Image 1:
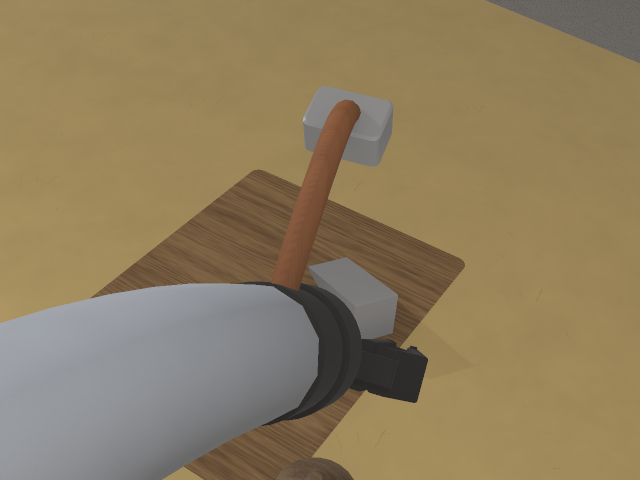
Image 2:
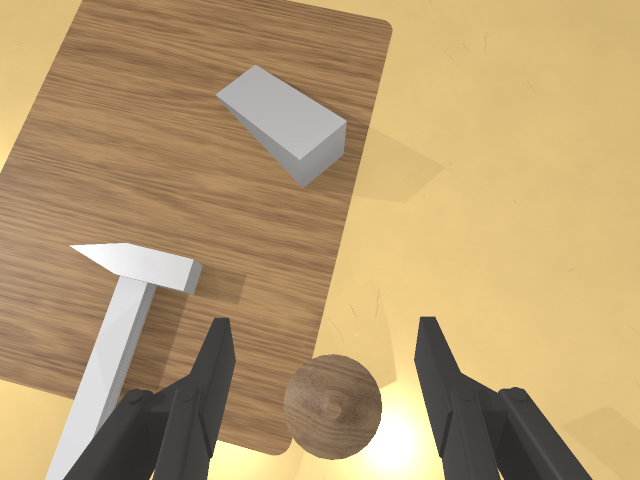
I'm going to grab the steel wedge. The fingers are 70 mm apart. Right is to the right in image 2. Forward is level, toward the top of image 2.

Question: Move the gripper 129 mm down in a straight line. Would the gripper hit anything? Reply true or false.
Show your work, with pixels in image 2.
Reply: Path of the gripper's tip: [324, 339] to [324, 344]
Height above the table: 124 mm to -5 mm
After 117 mm, a finger hits the table at [385, 356].
Answer: true
